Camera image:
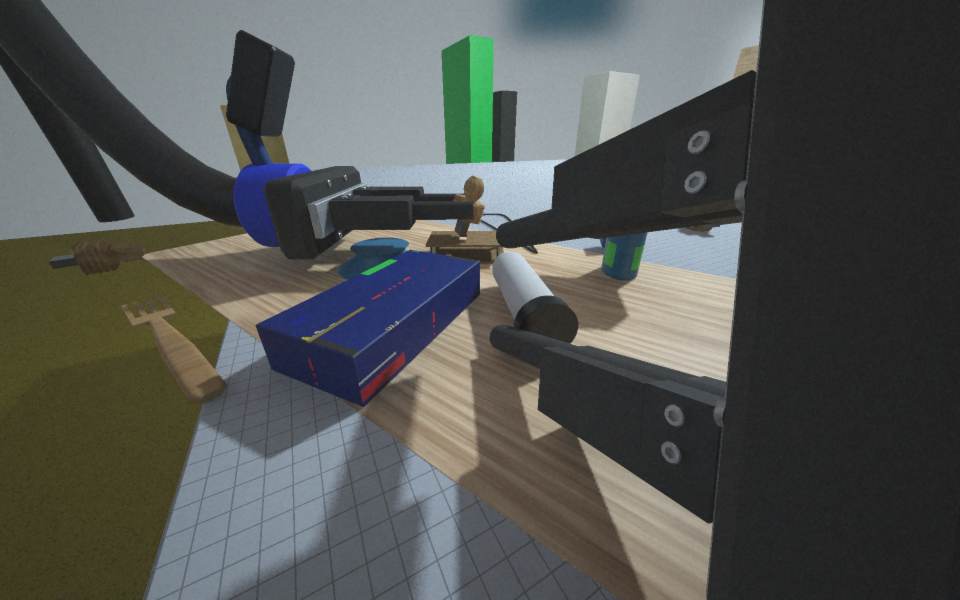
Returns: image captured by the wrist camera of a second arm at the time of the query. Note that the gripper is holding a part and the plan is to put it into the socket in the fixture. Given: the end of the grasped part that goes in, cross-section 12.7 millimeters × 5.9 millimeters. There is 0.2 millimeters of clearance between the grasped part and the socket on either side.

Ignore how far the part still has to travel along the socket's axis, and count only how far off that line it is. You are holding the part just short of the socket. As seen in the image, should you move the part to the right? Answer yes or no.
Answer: Yes

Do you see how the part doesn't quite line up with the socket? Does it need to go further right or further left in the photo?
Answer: It needs to go further right.

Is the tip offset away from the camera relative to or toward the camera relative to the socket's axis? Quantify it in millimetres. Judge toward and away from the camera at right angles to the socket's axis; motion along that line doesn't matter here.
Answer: Can't tell exactly from this view: probably between 3 mm toward and 10 mm away. I'd look again from closer, or from another side.

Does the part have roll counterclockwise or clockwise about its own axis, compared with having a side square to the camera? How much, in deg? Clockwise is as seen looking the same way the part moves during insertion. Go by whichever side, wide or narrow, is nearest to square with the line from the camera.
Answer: Unclear from this view: probably between 18.0° counterclockwise and 51.0° counterclockwise. I'd look again from closer, or from another side.

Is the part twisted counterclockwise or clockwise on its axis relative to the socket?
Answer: counterclockwise

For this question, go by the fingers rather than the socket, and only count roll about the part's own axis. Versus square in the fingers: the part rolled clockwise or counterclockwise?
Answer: counterclockwise

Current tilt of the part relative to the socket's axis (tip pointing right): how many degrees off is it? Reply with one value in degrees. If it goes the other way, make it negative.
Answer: -18.3

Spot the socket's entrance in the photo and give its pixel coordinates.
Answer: [463, 237]

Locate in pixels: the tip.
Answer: [459, 233]

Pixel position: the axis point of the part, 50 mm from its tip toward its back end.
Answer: [477, 177]

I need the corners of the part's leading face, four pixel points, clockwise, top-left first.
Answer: [454, 230], [459, 231], [465, 236], [459, 236]

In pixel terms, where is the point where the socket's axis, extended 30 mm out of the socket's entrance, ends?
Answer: [462, 202]

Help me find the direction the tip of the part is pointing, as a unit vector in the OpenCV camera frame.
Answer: [-0.32, 0.85, 0.42]

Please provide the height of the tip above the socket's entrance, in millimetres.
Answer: 3 mm

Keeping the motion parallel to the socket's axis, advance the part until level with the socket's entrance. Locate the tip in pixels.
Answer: [459, 237]

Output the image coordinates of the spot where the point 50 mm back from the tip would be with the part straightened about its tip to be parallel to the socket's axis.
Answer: [458, 174]

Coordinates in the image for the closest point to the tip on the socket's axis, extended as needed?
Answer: [463, 233]

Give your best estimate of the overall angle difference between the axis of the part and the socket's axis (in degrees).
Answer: 18.3°
